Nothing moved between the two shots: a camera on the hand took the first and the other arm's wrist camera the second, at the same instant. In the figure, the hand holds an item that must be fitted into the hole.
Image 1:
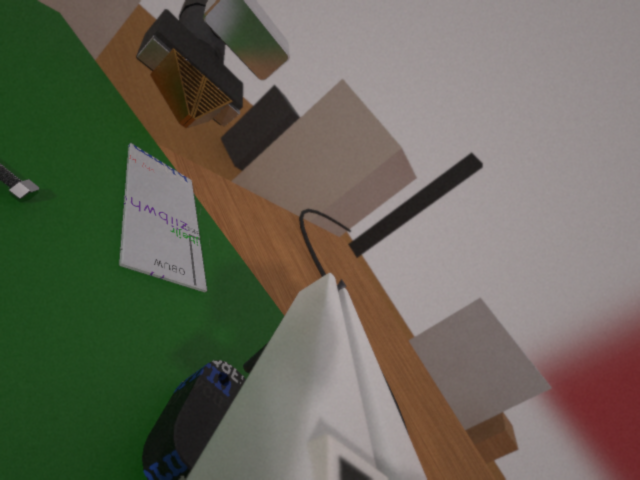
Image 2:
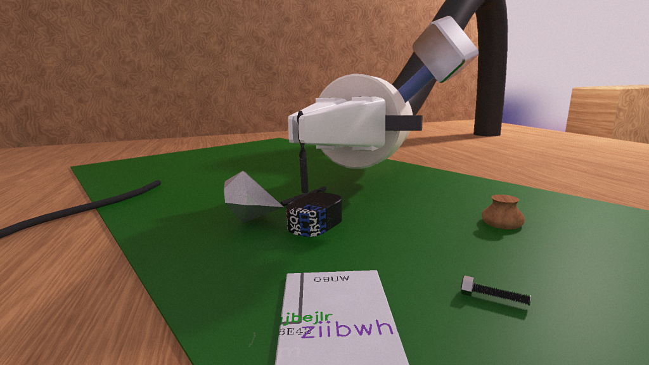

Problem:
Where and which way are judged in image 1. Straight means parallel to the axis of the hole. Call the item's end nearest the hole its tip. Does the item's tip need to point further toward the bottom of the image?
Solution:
No
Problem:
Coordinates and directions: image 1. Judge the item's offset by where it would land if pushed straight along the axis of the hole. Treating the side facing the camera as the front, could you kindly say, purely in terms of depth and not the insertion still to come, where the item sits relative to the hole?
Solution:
Behind it
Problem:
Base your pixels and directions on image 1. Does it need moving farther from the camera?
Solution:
No.
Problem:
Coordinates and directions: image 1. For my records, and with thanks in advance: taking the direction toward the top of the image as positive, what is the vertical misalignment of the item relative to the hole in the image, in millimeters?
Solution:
-1.9 mm
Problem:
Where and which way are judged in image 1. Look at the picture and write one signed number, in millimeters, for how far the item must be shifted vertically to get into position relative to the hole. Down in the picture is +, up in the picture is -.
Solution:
-1.9 mm
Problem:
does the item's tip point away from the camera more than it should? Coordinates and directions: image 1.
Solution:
no
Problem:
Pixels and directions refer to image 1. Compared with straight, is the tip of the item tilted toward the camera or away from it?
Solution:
The tip is tilted 4° toward the camera.
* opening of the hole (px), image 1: (224,378)
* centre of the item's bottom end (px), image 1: (246,368)
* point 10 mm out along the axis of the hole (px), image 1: (240,367)
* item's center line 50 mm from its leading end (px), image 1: (334,291)
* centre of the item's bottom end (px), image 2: (305,192)
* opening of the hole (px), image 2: (308,208)
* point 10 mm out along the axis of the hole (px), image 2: (308,194)
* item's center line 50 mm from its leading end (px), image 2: (300,119)
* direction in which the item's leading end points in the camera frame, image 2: [0.03, 0.91, 0.40]
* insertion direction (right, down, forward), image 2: [0.02, 0.96, 0.28]
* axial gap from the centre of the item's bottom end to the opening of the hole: 11.3 mm
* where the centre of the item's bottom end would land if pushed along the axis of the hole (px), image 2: (305,207)
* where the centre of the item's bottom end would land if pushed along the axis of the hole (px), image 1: (228,381)
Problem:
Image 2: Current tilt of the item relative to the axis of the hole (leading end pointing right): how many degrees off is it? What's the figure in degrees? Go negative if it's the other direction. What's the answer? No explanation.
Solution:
1
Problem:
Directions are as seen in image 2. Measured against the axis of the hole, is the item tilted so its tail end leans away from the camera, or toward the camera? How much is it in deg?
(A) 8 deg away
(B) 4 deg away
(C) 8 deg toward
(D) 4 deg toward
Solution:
C
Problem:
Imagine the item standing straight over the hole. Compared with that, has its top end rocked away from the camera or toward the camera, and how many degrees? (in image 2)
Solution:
Toward the camera, 8 degrees.
